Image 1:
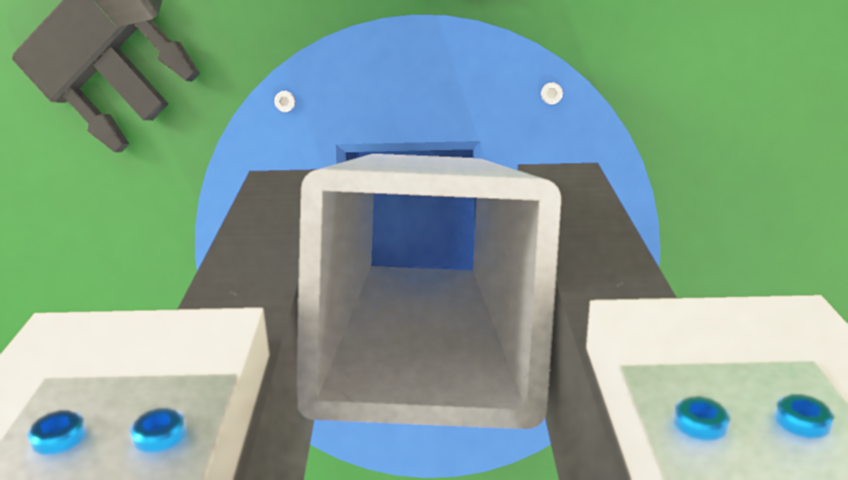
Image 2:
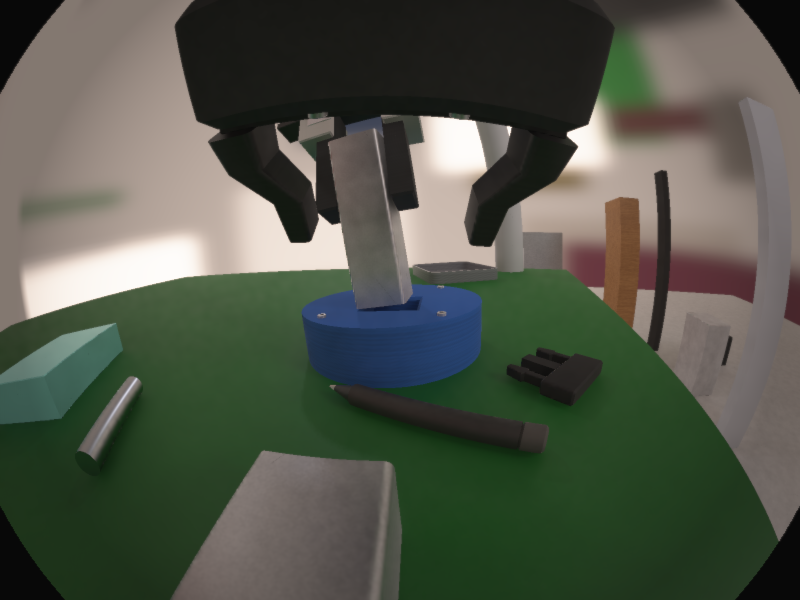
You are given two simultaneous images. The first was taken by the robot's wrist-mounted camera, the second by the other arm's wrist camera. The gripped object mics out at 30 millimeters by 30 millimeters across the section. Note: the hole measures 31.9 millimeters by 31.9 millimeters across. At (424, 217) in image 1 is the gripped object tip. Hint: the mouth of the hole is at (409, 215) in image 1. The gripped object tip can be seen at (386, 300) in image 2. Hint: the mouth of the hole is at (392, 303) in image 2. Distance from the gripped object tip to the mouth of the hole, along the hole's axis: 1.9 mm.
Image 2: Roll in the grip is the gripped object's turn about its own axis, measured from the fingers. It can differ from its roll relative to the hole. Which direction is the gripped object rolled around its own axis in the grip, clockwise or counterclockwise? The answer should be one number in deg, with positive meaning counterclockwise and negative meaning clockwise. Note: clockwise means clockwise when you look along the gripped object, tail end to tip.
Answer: -4

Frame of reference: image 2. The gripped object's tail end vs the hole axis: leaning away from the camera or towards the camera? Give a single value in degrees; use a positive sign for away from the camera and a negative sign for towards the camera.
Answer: 1

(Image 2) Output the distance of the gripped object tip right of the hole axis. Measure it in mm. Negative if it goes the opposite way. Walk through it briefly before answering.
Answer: Tip at (386, 300), hole at (392, 303)
Gap along the axis ≈ 1.9 mm
Pushed straight in, it lands at (386, 303)
Its miss has a component of 6.0 px left
Scale that way ≈ 1.61 px/mm
Offset = 6.0 / 1.61 = 3.7 mm
=> -3.7

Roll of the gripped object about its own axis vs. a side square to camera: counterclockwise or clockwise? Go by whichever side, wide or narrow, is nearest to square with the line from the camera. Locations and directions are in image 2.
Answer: Clockwise

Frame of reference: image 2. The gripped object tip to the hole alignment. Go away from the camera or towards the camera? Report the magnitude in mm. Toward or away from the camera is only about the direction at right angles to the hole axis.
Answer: 1.1 mm towards

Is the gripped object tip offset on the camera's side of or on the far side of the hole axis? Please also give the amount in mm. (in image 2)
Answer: 1.1 mm to the far side

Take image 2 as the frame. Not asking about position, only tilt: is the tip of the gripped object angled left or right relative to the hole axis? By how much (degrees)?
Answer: 6° right

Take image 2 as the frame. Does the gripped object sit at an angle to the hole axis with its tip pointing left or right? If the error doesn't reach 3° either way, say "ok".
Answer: Right

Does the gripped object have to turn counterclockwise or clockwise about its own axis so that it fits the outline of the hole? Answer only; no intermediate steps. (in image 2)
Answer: Counterclockwise
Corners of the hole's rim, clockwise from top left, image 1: (343, 152), (472, 149), (474, 278), (348, 279)
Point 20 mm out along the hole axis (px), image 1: (398, 224)
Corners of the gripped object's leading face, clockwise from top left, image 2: (355, 309), (370, 298), (413, 292), (405, 303)
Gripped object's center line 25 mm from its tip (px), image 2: (379, 260)
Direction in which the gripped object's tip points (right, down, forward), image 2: [0.16, 0.97, 0.20]
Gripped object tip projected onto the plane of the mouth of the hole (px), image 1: (425, 216)
